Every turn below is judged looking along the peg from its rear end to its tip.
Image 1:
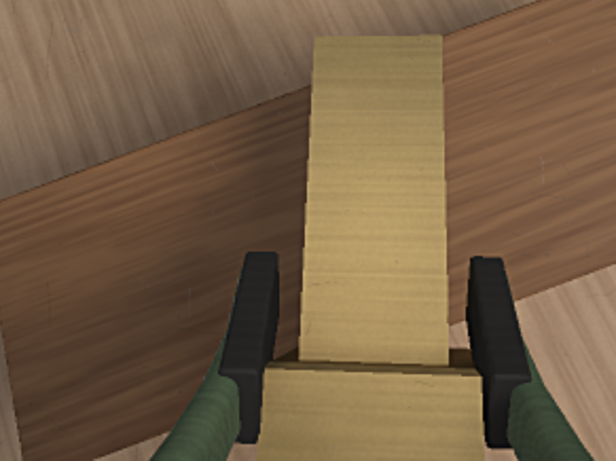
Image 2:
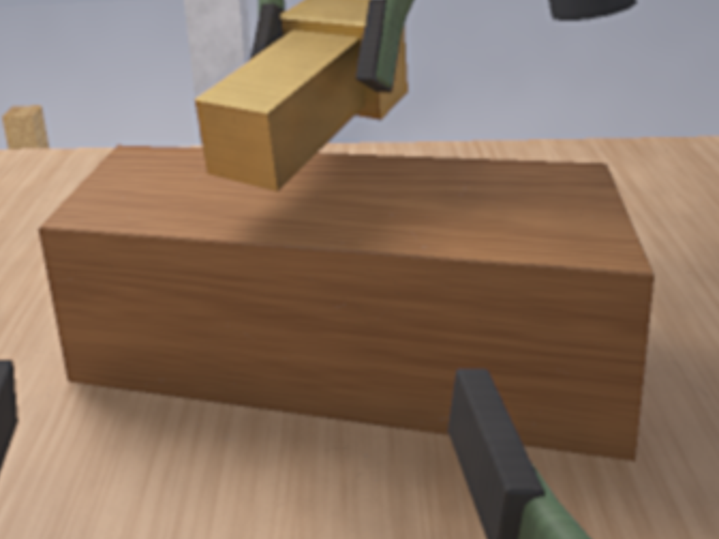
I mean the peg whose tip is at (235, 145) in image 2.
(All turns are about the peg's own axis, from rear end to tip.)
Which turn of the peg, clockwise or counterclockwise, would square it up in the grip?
Clockwise
